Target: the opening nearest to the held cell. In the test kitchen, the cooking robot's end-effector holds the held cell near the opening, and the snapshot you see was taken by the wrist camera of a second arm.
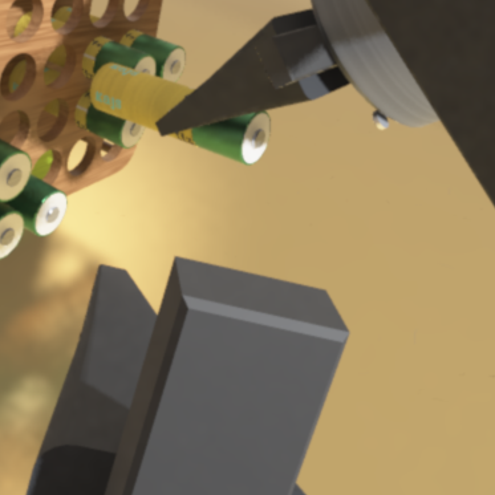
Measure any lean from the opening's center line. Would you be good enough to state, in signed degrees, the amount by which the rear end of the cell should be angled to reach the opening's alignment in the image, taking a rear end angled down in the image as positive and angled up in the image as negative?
+3°
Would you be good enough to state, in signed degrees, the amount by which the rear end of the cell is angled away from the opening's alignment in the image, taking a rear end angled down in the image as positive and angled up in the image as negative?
-3°
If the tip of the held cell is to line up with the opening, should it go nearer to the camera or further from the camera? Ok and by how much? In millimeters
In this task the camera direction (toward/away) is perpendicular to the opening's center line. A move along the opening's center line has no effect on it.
0.0 mm
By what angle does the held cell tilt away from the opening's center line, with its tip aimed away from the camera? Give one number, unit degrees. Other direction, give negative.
6
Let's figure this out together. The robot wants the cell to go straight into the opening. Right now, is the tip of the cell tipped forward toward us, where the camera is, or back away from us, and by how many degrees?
Back away from us, 6 degrees.
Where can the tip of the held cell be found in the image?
(106, 86)
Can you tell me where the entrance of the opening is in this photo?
(60, 67)
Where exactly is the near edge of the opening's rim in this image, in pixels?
(46, 61)
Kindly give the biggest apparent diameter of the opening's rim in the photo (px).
48 px
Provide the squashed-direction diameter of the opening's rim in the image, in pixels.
29 px
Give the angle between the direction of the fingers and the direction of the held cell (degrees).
37°
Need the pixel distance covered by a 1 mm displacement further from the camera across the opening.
1.5
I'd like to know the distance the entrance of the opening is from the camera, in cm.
27.5 cm
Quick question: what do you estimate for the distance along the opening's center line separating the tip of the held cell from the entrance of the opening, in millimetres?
23.6 mm
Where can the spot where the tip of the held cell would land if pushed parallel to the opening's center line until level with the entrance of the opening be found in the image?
(60, 66)
